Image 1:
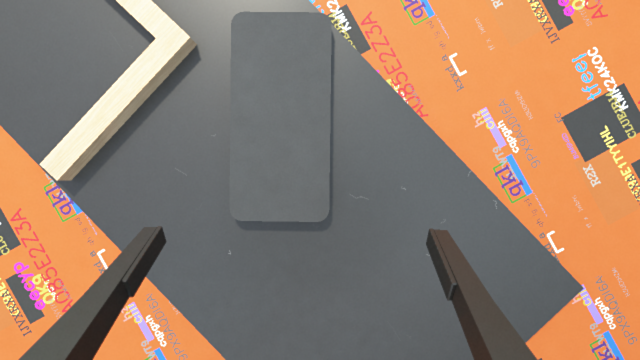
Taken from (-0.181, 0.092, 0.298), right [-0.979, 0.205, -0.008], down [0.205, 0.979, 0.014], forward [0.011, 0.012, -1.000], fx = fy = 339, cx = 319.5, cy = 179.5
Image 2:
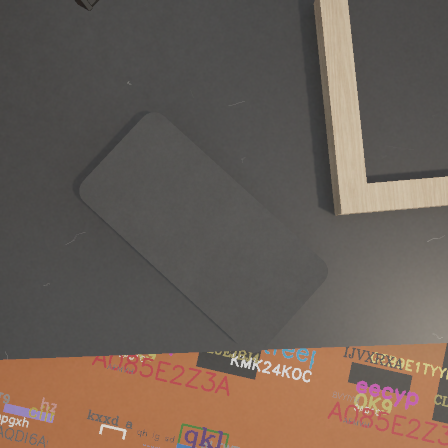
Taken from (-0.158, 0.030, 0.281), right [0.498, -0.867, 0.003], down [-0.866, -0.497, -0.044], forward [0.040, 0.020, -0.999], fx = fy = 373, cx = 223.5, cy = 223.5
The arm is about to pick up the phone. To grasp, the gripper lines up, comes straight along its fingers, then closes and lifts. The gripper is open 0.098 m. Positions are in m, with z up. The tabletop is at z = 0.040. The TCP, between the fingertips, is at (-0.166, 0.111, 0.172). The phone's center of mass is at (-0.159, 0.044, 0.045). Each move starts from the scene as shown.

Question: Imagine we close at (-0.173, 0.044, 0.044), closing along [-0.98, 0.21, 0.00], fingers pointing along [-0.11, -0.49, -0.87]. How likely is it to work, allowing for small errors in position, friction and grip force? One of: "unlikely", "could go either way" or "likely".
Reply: could go either way

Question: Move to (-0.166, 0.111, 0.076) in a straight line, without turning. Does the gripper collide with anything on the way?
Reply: No.

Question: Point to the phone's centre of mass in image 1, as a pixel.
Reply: (281, 118)

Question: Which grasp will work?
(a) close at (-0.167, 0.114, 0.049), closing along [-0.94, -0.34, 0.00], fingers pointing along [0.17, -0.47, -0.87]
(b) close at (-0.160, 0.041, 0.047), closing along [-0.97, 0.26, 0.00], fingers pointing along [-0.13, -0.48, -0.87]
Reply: (b)

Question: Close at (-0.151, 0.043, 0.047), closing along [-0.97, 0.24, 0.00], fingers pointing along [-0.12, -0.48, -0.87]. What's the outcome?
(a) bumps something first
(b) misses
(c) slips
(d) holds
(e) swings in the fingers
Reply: d

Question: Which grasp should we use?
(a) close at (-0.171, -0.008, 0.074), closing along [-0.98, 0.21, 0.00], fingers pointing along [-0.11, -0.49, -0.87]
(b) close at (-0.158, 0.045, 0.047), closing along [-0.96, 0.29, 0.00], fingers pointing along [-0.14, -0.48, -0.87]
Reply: (b)

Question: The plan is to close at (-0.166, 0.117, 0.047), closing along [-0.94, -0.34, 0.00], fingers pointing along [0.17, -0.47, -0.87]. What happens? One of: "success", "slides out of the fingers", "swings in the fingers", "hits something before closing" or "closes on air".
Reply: slides out of the fingers

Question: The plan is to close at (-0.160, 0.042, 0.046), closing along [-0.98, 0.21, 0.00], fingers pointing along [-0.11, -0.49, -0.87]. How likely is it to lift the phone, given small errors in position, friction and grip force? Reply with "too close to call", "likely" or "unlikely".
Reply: likely

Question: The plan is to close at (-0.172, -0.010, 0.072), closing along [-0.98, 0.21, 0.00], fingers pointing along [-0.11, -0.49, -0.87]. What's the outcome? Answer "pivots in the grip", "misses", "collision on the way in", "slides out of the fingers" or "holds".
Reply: misses

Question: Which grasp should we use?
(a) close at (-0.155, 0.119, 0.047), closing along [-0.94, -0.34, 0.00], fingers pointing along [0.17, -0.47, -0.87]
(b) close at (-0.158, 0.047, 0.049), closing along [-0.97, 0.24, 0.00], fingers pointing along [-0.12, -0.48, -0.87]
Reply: (b)
